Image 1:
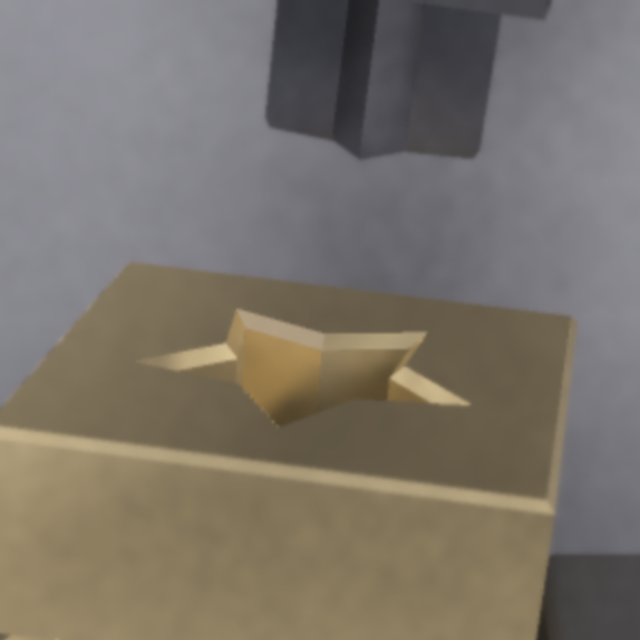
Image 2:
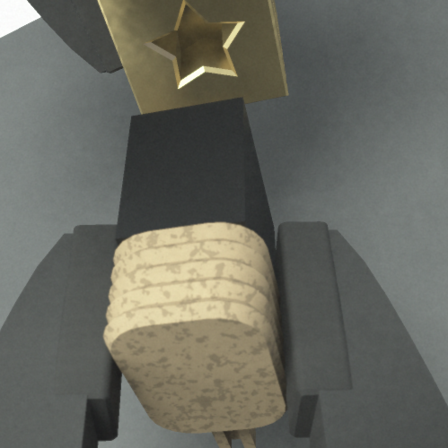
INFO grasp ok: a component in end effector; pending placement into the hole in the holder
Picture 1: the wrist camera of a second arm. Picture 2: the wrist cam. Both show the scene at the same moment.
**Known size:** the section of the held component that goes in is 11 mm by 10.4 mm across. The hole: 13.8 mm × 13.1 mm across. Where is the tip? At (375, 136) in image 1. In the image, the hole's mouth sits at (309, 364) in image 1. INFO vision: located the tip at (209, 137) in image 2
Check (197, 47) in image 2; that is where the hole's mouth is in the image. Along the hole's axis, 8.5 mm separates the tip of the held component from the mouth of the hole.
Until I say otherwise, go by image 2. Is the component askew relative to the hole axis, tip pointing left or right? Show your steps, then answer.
Tip at (209, 137)
30 mm back along its center line: (205, 287)
If it were straight, that would be at (213, 284)
The difference has a component of 8.1 px left
At about 7.52 px/mm, that's 8.1 / 7.52 = 1.1 mm
Its tail end leans asin(1.1 / 30) = 2° that way, so its tip points right
So: right
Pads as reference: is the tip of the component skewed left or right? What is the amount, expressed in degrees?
right, 2°
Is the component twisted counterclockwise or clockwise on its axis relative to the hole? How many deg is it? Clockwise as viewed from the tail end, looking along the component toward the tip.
0°
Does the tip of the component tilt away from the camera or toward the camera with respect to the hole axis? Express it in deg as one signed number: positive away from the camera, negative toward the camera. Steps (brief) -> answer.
If it were straight, the component would be seen about 40° from end-on
It's seen about 41° from end-on
Its tail end leans 41 - 40 = 1° away from the camera, so its tip points toward the camera
So: -1
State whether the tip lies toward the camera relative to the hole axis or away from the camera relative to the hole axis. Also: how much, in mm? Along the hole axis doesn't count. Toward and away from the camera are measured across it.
away, 11.1 mm
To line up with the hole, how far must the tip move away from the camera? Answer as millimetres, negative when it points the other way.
-11.1
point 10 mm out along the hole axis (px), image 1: (326, 154)
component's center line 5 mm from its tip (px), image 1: (388, 35)
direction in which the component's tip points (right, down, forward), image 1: [-0.11, 0.87, 0.47]
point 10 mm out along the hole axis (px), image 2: (197, 86)
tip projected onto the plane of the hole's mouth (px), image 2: (208, 104)
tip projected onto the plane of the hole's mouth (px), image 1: (360, 297)
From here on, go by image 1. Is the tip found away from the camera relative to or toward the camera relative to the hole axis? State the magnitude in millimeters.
away, 11.0 mm
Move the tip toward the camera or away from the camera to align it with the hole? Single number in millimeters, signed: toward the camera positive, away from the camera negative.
11.0
